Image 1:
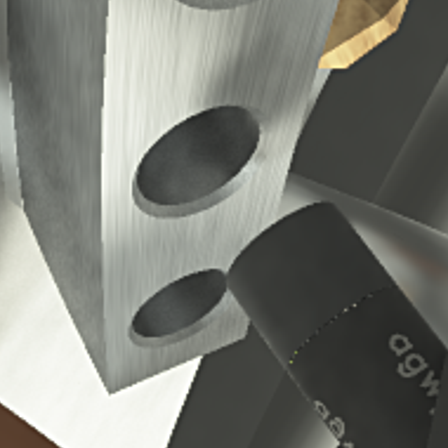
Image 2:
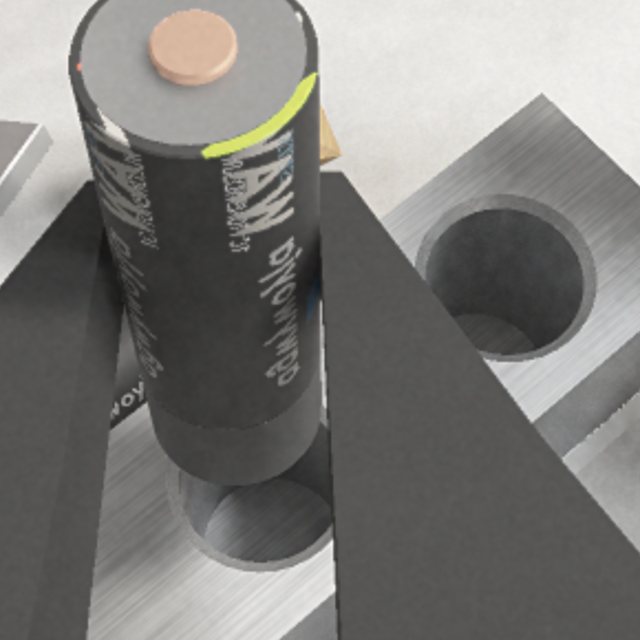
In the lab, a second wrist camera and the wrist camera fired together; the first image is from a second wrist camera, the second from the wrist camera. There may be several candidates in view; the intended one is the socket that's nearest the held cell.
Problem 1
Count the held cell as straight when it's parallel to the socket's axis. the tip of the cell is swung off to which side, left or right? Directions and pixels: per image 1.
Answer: left

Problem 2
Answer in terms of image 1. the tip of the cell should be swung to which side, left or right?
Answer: right

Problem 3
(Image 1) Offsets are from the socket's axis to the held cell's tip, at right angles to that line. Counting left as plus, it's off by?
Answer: -3.6 mm

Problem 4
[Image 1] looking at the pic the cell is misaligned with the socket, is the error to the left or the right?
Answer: to the right

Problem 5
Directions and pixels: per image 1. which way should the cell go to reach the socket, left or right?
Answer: left

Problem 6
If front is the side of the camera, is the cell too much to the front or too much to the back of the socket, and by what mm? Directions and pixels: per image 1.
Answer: Too much to the back, 2.5 mm.

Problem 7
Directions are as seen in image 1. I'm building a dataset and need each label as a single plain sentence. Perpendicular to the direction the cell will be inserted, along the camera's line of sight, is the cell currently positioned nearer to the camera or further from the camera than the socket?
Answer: It is positioned further from the camera.

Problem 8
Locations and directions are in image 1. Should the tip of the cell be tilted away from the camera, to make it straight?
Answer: Yes
